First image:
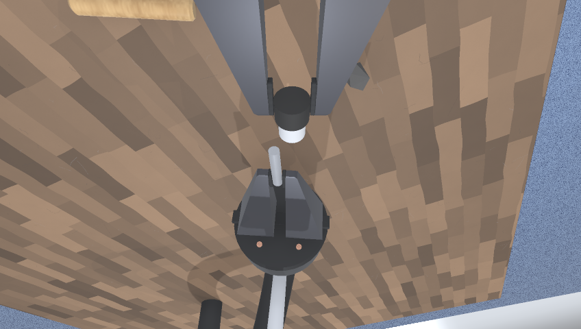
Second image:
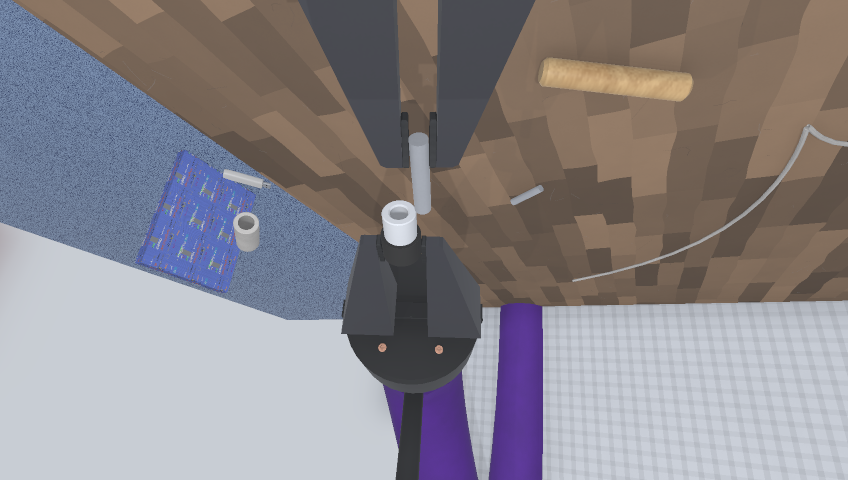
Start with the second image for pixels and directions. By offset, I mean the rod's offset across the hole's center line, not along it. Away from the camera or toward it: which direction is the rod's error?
Toward the camera.
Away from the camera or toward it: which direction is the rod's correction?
Away from the camera.
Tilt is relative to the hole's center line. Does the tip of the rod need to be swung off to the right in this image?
No.
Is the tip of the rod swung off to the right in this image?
Yes.
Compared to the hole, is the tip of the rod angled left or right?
Right.
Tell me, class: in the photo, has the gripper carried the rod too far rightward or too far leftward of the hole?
It has carried it too far rightward.
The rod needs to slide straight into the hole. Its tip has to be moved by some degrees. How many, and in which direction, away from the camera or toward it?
5.0 degrees, toward the camera.
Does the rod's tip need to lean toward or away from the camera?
It needs to lean toward the camera.
